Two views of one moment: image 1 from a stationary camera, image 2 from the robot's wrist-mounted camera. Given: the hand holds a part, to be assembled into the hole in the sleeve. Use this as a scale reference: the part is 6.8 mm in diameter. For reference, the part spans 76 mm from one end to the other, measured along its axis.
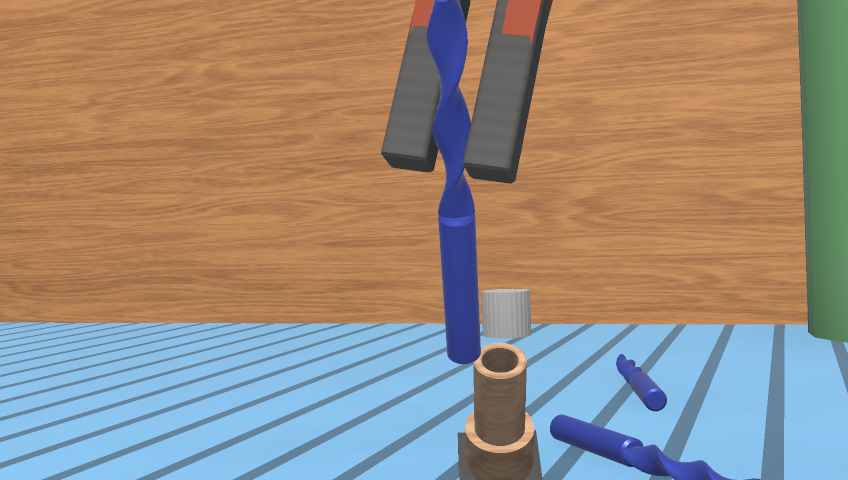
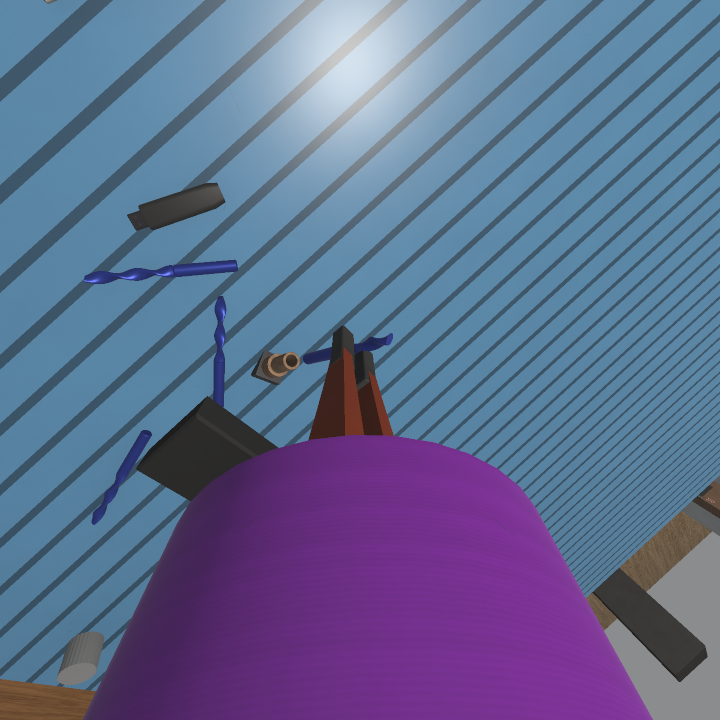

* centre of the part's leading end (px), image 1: (464, 355)
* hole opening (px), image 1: (500, 359)
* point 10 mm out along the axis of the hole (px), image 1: (500, 322)
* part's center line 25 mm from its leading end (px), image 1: (458, 254)
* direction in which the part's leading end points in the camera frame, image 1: [0.06, 0.83, 0.56]
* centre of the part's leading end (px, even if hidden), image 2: (307, 359)
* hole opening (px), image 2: (291, 360)
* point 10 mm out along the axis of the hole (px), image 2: (299, 358)
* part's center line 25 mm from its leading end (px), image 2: (328, 353)
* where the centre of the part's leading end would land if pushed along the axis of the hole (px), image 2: (304, 360)
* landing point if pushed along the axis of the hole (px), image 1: (464, 371)

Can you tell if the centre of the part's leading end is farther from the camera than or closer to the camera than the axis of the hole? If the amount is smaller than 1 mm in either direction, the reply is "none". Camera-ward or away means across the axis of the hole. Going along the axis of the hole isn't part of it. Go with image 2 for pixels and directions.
farther

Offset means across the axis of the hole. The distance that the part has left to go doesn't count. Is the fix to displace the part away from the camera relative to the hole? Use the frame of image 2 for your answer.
No

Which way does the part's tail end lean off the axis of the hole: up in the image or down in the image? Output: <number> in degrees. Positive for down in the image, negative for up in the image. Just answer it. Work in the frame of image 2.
2

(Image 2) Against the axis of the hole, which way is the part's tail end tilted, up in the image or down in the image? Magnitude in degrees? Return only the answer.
2 degrees down

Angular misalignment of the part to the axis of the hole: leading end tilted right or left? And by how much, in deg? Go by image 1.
1 degree right
